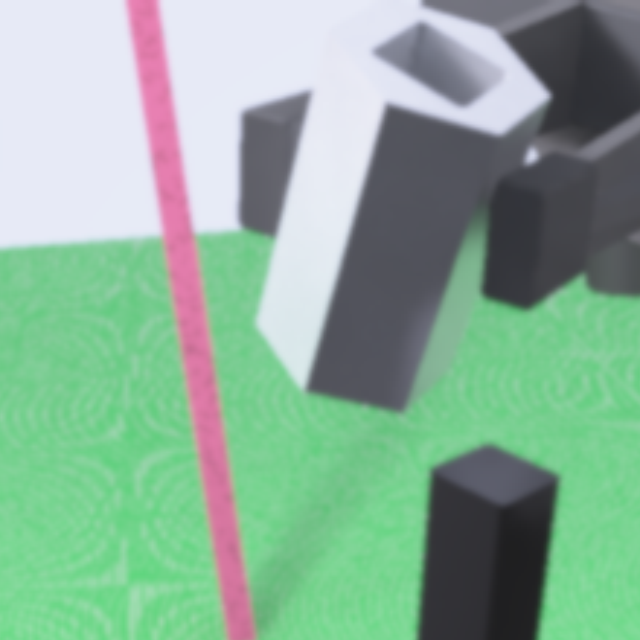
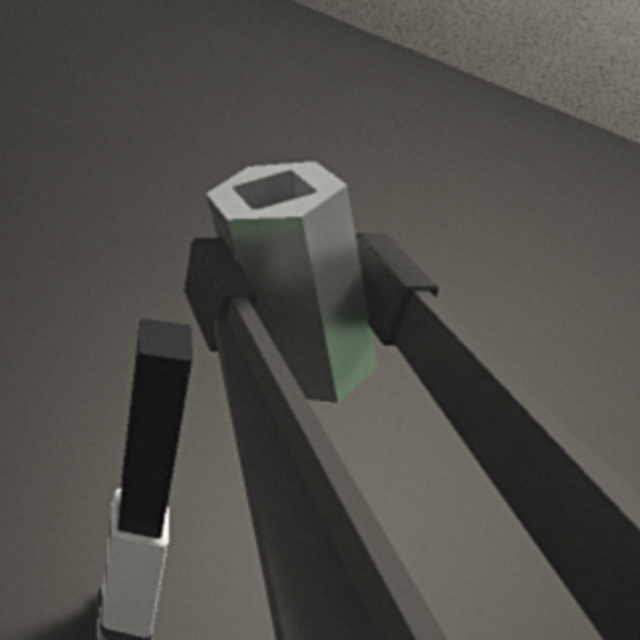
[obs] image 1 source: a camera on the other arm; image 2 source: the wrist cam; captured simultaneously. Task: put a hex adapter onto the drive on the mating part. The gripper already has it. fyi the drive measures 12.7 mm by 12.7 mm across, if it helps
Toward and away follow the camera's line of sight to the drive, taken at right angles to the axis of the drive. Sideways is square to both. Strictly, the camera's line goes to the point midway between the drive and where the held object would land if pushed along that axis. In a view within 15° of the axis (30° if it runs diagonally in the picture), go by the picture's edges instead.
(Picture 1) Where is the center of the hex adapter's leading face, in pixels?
(354, 348)

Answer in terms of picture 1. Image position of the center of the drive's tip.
(495, 472)

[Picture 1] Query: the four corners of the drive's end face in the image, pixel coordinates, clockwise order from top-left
(426, 469), (488, 441), (563, 476), (503, 505)

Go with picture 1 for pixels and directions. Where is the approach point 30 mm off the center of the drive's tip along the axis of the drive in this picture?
(520, 247)

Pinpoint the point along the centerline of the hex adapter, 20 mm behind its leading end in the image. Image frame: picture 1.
(390, 231)

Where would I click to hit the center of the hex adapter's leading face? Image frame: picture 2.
(308, 363)

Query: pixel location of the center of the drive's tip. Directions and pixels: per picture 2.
(165, 338)

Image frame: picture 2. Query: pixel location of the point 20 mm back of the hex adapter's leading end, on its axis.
(293, 289)

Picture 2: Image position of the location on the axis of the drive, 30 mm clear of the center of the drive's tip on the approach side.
(179, 238)

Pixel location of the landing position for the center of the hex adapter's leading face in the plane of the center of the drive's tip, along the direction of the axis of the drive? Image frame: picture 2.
(304, 378)

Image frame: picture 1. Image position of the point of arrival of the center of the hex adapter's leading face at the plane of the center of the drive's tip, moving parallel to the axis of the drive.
(353, 379)

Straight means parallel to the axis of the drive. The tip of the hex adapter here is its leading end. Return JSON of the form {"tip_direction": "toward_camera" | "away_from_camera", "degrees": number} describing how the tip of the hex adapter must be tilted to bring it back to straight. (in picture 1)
{"tip_direction": "toward_camera", "degrees": 16}

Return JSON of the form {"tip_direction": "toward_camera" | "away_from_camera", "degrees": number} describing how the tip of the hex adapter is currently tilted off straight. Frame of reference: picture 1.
{"tip_direction": "away_from_camera", "degrees": 16}

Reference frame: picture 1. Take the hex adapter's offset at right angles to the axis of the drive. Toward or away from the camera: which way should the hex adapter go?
Toward the camera

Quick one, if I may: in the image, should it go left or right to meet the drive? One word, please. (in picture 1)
right

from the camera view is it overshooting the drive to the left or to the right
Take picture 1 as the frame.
to the left

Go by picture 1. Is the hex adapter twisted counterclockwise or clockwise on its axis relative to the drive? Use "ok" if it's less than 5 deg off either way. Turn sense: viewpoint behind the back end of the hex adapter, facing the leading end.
counterclockwise

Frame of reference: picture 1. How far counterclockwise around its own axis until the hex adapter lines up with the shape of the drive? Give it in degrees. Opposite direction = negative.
-14

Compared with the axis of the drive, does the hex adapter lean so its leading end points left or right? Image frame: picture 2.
right
